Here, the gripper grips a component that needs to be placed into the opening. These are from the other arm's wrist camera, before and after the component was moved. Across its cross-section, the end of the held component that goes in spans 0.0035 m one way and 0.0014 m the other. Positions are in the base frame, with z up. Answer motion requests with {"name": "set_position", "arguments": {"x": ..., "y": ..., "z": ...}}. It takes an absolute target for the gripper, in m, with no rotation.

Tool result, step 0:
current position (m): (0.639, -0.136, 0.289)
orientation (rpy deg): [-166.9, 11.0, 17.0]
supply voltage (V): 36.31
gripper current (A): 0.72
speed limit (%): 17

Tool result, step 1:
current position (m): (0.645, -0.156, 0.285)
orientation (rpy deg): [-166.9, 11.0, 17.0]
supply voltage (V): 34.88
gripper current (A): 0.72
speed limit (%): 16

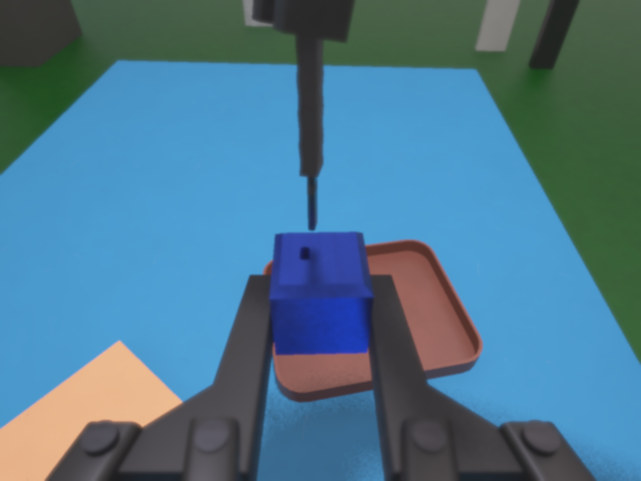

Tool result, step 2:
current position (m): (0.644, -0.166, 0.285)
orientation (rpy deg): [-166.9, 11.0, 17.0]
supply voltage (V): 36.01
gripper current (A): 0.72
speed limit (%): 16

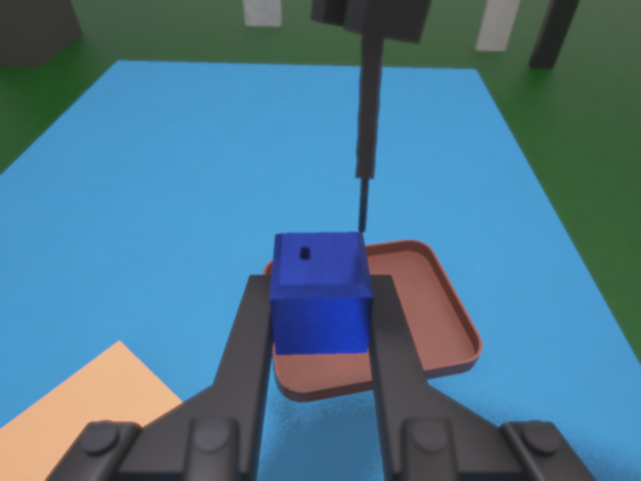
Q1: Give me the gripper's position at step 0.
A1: (0.639, -0.136, 0.289)
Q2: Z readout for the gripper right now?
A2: 0.285 m
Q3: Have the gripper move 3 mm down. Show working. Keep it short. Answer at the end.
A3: Now at (0.644, -0.166, 0.285)
Move by (0.000, 0.000, -0.003)
x: 0.644 + 0.000 = 0.644
y: -0.166 + 0.000 = -0.166
z: 0.285 - 0.003 = 0.282
=> {"name": "set_position", "arguments": {"x": 0.644, "y": -0.166, "z": 0.282}}
